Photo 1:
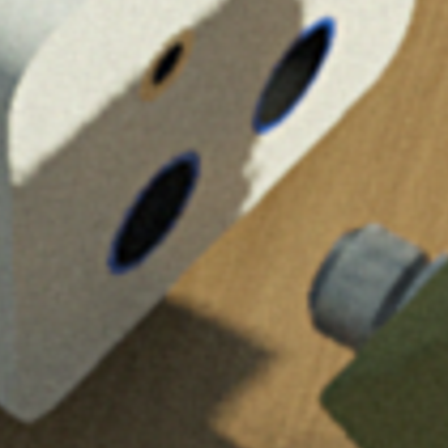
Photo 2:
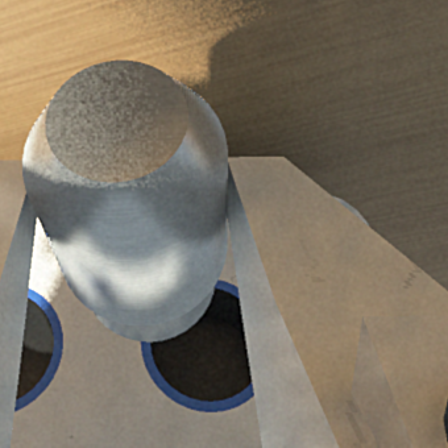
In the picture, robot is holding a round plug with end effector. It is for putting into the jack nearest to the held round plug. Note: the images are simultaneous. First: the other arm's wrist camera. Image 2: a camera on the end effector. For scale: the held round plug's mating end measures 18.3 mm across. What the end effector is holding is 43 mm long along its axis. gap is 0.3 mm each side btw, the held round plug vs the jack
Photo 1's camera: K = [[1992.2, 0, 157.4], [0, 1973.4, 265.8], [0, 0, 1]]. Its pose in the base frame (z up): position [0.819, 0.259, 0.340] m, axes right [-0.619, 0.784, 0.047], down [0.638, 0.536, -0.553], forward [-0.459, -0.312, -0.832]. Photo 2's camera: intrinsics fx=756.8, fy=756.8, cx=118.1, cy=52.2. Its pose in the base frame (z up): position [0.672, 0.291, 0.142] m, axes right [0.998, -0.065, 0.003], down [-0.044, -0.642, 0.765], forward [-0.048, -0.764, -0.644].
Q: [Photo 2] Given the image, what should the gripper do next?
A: Swing the round plug's tail end 2.9° right and 2.6° farther from the camera, pivoting on its tip. Move the round plug 8.8 mm right and 1.0 mm farther from the camera. Then slide it straight in.
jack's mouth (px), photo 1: (154, 213)
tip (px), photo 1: (330, 268)
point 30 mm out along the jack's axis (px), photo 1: (317, 323)
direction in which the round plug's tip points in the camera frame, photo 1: [-0.81, -0.48, 0.33]
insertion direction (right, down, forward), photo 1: [-0.78, -0.54, 0.32]
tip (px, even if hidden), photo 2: (150, 281)
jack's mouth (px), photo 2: (206, 341)
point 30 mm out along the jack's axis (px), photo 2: (214, 264)
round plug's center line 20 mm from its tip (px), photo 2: (137, 219)
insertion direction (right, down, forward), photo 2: [0.06, 0.64, 0.76]
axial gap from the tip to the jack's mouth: 25.9 mm
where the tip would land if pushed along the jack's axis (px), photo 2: (154, 345)
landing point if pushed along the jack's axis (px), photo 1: (191, 176)
